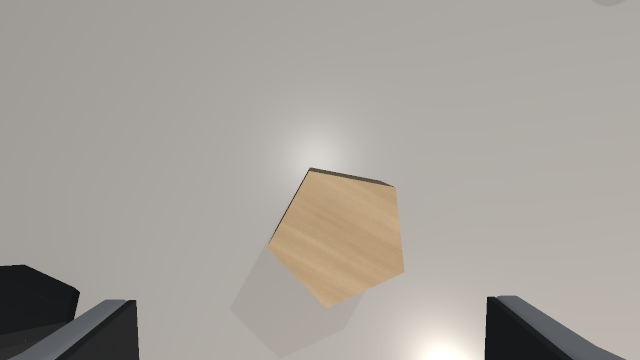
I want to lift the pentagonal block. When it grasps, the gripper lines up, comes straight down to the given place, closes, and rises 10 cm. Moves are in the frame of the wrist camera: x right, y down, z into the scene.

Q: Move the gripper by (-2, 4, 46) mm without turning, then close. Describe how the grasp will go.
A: It slips out as the fingers close.

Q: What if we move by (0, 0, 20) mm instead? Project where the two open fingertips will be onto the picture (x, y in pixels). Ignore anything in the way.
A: (173, 304) and (454, 302)

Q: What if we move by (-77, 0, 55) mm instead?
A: (28, 274) and (242, 272)

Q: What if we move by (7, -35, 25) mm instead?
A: (198, 195) and (468, 194)

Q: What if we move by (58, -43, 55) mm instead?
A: (346, 172) and (556, 172)
